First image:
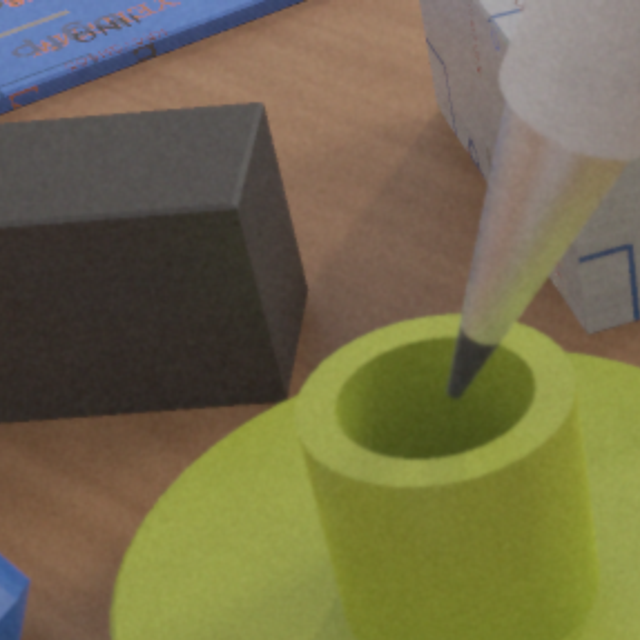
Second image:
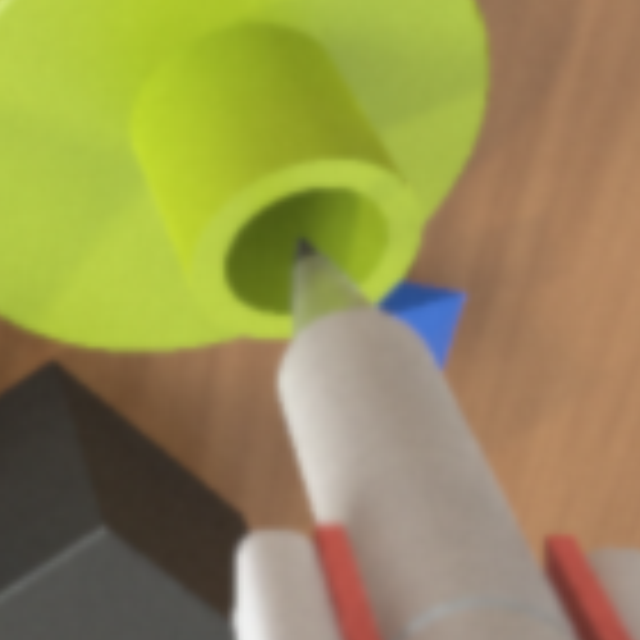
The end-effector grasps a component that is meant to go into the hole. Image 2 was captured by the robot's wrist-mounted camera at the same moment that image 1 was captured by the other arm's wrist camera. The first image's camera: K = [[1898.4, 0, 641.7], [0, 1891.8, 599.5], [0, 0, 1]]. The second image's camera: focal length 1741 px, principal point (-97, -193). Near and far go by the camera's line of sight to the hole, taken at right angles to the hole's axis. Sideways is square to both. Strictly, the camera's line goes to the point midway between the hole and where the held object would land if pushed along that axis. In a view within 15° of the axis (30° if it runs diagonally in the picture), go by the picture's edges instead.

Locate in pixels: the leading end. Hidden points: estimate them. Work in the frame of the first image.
(453, 393)
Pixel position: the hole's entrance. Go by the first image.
(435, 396)
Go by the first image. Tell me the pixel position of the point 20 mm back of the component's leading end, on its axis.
(514, 255)
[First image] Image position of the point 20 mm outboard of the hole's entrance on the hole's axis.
(405, 239)
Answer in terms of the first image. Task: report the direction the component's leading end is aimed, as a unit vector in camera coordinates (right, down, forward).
[-0.37, 0.63, 0.68]
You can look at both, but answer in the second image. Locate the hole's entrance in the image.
(306, 252)
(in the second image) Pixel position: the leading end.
(303, 244)
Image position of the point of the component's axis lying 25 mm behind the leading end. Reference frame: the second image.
(335, 326)
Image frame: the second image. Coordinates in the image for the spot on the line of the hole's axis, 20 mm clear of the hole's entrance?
(367, 373)
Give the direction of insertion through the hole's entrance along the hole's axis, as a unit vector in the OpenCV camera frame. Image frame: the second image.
[-0.16, -0.50, 0.85]
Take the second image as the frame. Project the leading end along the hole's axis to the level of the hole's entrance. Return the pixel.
(301, 241)
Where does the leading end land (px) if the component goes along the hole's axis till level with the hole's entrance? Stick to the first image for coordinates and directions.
(454, 397)
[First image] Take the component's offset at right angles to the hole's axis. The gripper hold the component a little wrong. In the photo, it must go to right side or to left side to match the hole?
Left side
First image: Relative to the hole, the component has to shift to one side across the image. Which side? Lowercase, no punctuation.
left
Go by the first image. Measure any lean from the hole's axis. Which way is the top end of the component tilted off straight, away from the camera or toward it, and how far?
Toward the camera, 9.0 degrees
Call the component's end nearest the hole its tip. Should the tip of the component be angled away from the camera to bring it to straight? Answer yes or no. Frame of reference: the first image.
no
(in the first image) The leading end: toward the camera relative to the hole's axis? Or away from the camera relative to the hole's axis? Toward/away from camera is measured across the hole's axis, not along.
Toward
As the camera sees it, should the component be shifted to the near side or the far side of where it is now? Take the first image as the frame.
the far side
